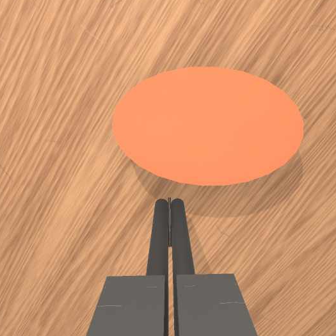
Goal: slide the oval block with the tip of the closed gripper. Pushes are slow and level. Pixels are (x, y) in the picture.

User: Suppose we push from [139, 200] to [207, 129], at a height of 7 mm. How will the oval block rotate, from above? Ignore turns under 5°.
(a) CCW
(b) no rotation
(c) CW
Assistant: b
